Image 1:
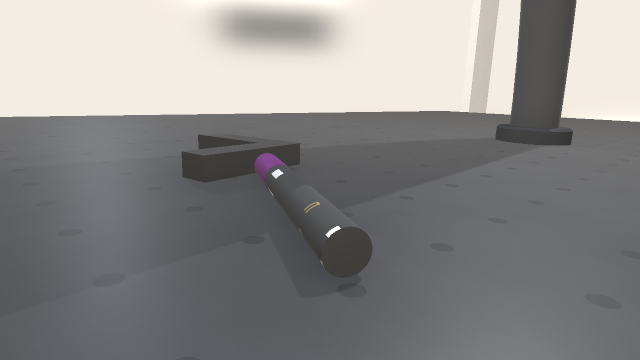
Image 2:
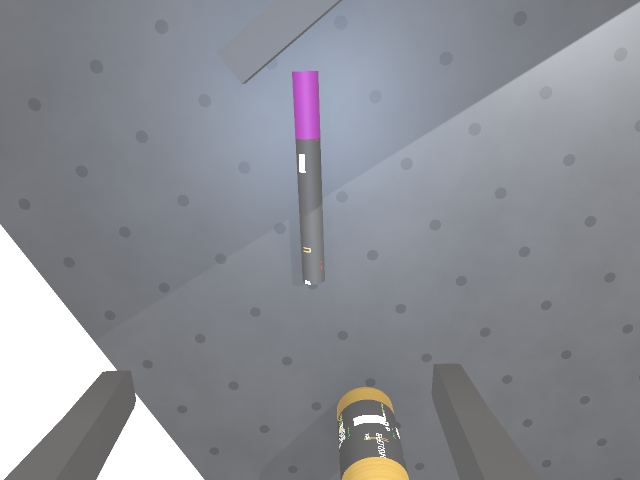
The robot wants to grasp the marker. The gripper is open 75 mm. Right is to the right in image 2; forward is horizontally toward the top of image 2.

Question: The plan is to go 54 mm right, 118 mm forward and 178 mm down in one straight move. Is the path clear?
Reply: Yes.
